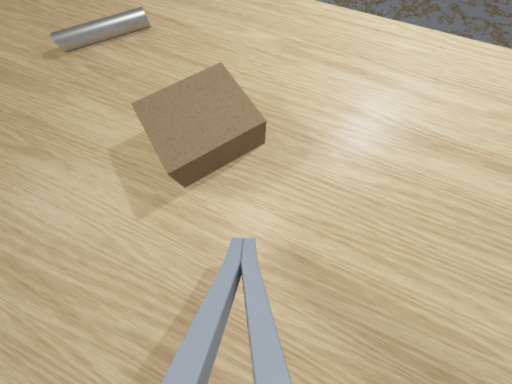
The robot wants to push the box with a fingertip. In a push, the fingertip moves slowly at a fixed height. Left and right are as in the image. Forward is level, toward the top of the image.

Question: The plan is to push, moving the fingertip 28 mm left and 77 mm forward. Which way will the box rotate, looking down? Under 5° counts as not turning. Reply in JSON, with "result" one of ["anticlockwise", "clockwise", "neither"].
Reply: {"result": "neither"}
